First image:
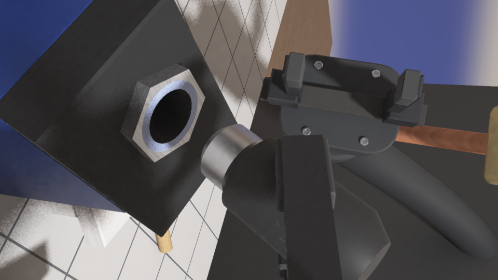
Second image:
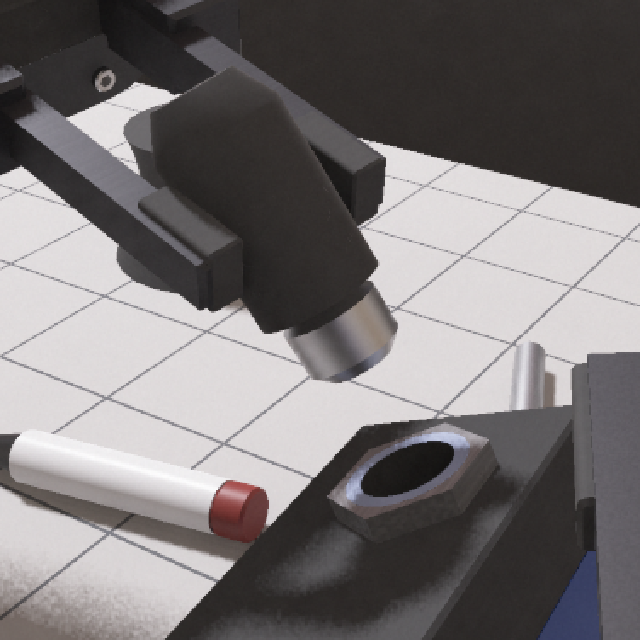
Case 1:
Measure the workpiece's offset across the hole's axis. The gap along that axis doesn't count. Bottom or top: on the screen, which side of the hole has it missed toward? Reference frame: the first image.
bottom
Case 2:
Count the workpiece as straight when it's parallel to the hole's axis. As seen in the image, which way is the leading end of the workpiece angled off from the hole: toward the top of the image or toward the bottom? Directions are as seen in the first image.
top
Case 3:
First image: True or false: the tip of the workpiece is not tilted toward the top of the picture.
False
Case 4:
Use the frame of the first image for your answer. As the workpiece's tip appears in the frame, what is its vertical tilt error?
Tip tilted up
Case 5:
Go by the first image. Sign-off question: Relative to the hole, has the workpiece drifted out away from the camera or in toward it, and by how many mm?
In toward the camera, 2.6 mm
